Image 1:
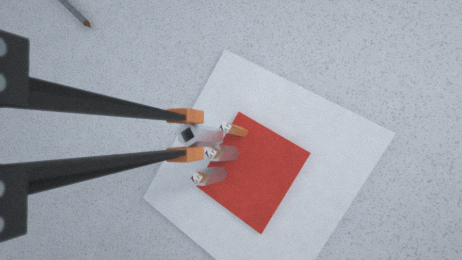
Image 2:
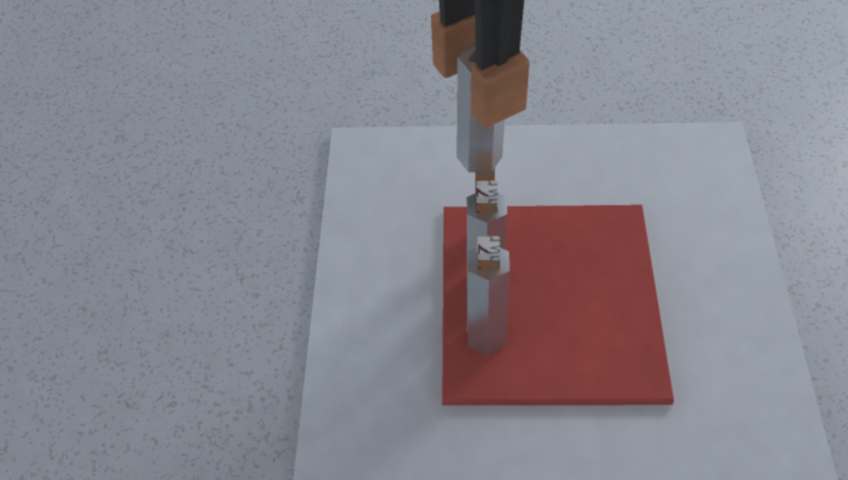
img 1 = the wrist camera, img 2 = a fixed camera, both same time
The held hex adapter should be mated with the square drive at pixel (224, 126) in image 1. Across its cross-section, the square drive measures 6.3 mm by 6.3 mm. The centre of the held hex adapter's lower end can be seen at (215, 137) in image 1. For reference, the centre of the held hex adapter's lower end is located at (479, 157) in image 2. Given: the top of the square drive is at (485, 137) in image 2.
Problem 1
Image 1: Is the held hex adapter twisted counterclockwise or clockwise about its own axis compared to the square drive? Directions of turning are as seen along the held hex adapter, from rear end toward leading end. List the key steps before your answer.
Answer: Across its leading end, its midline runs from (211, 129) to (219, 144)
Matched to the square drive, that would run from (208, 132) to (222, 141)
So it's rolled about 30° clockwise
Answer: clockwise

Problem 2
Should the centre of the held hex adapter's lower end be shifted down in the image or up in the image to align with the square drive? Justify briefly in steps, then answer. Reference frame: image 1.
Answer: Leading end at (215, 137), square drive at (224, 126)
Gap along the axis ≈ 0.8 mm
Pushed straight on, it lands at (215, 137)
Its miss has a component of 11.8 px down in the image
Scale that way ≈ 1.39 px/mm
Offset = 11.8 / 1.39 = 8.5 mm
Answer: up

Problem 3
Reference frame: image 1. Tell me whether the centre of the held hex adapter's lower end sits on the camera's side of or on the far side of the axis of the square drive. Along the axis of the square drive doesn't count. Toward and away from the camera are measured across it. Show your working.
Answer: Image 1: leading end at (215, 137), square drive at (224, 126)
Image 2: leading end at (479, 157), square drive at (485, 137)
Let g be the gap along the axis, d the offset away from image 1's camera, and s the offset downward in image 1
s ≈ 8.5 mm
In image 1 it looks 4.5 mm out along the axis: 0.37 g + 0.93 d - 0.06 s = 4.5
In image 2 it looks -6.4 mm out along the axis: 0.7 g - 0.25 d - 0.67 s = -6.4
Solving: g = 0.8 mm, d = 5.1 mm
Answer: far side

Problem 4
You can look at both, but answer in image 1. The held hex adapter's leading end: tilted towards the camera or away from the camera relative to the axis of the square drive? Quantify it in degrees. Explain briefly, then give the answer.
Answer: Leading end at (215, 137)
30 mm back along its center line: (196, 135)
If it were straight, that would be at (196, 133)
The difference has a component of 0.4 px towards the camera
At about 1.47 px/mm, that's 0.4 / 1.47 = 0.3 mm
Its rear end leans asin(0.3 / 30) = 1° that way, so its leading end points away from the camera
Answer: 1 degree away

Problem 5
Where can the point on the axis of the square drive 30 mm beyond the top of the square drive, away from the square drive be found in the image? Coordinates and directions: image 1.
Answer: (207, 122)

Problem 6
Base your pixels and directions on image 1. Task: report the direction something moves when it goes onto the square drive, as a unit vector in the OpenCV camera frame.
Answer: [0.33, 0.09, 0.94]

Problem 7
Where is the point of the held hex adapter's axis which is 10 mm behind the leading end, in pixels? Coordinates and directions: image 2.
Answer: (480, 135)

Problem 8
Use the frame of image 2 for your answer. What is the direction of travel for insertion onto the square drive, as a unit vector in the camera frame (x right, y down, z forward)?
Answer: [0.04, 0.62, 0.78]

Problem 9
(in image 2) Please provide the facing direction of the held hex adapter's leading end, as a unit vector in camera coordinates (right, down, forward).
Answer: [0.02, 0.60, 0.80]

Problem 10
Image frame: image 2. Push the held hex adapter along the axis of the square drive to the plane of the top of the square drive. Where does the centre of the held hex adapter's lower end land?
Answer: (479, 159)
